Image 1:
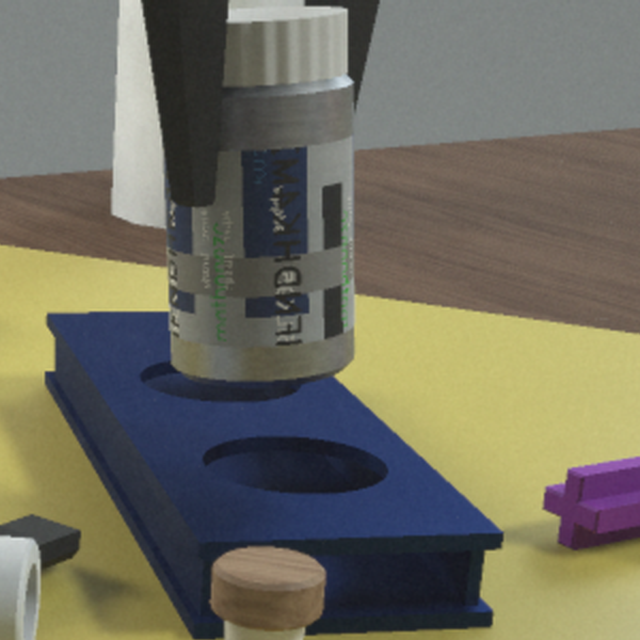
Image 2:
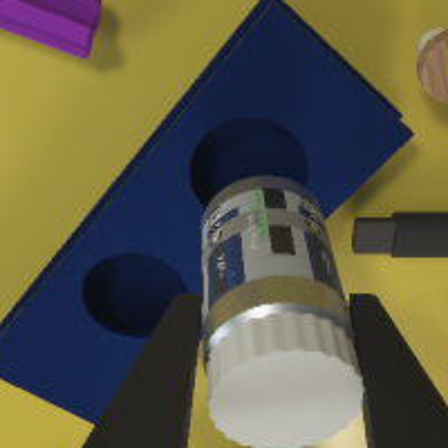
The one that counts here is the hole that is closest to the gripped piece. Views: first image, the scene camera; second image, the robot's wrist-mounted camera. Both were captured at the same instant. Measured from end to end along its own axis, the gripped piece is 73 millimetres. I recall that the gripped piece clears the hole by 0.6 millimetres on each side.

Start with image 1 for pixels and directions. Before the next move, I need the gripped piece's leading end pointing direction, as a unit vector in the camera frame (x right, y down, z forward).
[0.05, 0.93, 0.37]
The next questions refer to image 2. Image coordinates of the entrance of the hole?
(249, 174)
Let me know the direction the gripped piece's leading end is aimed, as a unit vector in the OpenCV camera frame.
[-0.09, -0.66, 0.75]
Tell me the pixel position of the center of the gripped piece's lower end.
(262, 225)
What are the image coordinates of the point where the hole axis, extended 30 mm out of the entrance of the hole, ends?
(252, 218)
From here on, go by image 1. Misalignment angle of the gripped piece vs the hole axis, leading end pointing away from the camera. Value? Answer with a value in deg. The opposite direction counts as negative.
-1
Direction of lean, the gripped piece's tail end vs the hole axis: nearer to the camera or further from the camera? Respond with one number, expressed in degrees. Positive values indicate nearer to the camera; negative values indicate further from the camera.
-1
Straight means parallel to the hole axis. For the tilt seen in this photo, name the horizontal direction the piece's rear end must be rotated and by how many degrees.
Right, 5°
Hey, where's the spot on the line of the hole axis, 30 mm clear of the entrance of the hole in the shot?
(305, 330)
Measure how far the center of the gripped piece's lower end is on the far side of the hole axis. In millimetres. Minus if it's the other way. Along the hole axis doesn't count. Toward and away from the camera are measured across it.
+1
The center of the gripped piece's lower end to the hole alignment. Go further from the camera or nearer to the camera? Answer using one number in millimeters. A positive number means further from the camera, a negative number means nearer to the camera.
-1
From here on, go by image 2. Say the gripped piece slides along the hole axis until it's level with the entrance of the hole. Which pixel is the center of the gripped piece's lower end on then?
(259, 195)
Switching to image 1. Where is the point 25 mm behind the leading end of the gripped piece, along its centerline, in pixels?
(260, 251)
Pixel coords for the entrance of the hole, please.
(295, 463)
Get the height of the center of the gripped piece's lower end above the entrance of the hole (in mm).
21
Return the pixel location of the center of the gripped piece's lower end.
(262, 366)
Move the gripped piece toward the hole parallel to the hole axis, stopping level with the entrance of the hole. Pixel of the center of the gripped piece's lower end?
(256, 459)
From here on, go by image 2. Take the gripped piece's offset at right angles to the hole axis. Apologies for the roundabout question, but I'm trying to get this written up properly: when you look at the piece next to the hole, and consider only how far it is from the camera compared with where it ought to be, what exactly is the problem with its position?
It's too far from the camera
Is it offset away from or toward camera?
Away
